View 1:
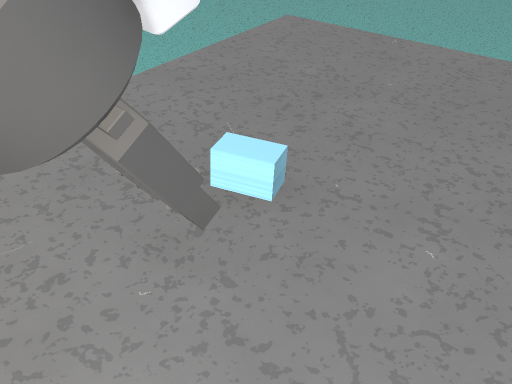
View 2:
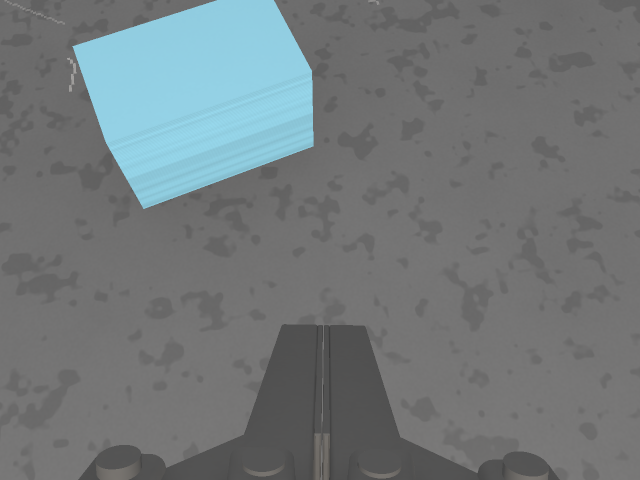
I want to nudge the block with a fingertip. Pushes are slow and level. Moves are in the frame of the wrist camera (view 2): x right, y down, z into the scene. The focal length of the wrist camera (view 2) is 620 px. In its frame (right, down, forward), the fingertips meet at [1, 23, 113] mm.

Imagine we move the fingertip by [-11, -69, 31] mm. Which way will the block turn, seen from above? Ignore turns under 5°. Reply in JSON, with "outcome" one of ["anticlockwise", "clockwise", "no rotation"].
{"outcome": "anticlockwise"}

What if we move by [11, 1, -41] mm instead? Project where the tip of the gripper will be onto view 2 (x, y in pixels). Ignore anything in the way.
[414, 446]
